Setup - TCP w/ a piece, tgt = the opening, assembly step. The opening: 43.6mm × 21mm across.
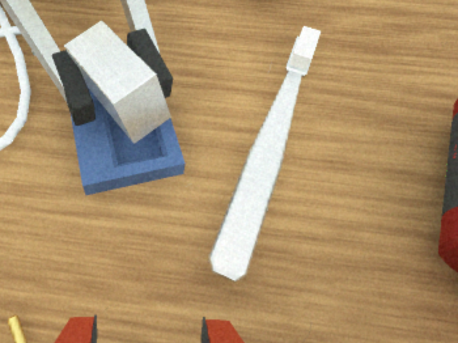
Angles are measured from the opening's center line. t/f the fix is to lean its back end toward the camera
true

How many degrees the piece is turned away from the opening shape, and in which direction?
21° counterclockwise

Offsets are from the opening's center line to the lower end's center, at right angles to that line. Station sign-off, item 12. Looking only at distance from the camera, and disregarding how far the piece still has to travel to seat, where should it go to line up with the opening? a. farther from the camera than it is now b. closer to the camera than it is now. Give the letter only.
b

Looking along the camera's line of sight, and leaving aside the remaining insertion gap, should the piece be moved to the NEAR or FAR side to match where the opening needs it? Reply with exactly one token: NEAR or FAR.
NEAR

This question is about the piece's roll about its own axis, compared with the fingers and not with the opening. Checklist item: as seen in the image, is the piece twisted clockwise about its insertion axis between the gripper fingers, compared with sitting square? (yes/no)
No

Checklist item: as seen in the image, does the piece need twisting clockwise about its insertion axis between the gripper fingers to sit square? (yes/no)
Yes

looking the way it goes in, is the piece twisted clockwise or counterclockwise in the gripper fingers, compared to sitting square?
counterclockwise

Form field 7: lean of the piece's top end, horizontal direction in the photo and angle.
Left, 13°

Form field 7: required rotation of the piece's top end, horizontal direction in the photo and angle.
Right, 13°

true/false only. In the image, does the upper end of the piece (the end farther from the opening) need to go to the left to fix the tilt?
false
